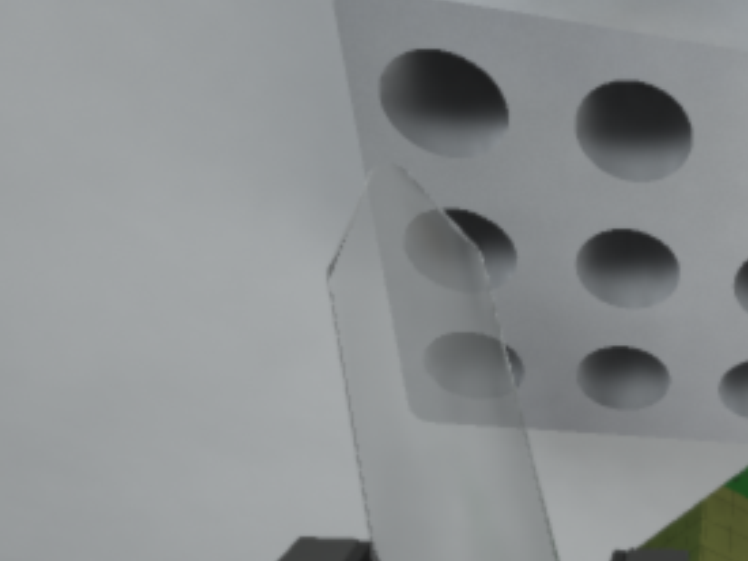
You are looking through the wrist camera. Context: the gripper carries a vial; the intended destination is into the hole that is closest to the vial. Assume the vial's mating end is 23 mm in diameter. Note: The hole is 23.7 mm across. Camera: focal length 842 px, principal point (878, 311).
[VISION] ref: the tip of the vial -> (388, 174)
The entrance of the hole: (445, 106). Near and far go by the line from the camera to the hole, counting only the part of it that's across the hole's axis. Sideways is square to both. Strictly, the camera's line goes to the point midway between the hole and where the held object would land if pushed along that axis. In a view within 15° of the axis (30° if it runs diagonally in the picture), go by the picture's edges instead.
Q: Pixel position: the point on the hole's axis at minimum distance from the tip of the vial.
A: (403, 174)
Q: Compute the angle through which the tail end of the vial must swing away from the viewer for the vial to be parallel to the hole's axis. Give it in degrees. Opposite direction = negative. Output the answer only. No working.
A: -5
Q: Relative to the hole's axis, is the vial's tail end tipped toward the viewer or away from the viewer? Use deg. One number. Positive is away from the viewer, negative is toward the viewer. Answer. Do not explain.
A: 5
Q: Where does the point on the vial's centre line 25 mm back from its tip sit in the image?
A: (413, 293)
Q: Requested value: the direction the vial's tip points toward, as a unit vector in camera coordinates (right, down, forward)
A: [-0.39, -0.84, 0.38]
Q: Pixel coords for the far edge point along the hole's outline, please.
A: (419, 147)
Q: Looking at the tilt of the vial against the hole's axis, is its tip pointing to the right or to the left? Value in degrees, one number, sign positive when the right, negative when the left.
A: -29
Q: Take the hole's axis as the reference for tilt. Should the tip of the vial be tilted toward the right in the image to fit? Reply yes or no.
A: yes
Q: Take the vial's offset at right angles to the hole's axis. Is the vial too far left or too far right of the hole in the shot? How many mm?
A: Left, 2 mm
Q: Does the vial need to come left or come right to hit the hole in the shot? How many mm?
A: Right, 2 mm
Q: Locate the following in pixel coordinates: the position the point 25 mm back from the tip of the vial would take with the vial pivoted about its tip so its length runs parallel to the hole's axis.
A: (332, 261)
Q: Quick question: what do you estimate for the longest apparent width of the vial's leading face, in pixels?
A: 38
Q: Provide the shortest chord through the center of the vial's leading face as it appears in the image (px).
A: 21
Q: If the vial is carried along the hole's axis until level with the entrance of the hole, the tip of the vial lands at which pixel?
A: (431, 105)
